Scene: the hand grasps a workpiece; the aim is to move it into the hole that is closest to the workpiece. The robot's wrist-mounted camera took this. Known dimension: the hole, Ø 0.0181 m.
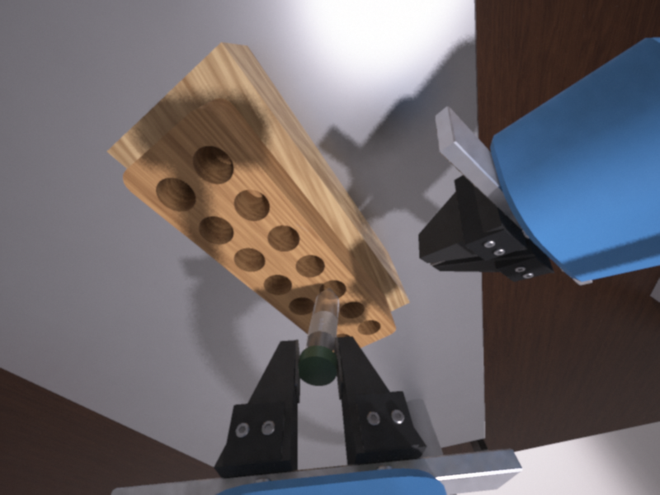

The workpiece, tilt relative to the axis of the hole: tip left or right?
Right
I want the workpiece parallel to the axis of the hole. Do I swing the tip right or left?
Left
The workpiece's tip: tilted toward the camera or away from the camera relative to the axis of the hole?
Away
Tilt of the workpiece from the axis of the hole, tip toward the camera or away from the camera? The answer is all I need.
Away
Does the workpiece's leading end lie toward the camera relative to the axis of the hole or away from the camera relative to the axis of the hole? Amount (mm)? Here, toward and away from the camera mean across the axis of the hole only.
Toward, 0.9 mm
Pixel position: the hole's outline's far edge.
(333, 299)
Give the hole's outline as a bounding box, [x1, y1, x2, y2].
[319, 280, 346, 299]
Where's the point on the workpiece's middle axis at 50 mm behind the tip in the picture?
(320, 344)
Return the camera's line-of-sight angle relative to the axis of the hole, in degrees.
45 degrees
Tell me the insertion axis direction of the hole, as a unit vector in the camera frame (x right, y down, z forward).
[-0.08, -0.58, 0.81]
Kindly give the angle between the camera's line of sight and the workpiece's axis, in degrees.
32 degrees
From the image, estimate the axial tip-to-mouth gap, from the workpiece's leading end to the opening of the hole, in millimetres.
0.6 mm
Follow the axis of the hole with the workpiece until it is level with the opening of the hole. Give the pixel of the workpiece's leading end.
(329, 289)
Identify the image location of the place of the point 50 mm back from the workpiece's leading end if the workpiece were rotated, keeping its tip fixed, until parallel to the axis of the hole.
(337, 359)
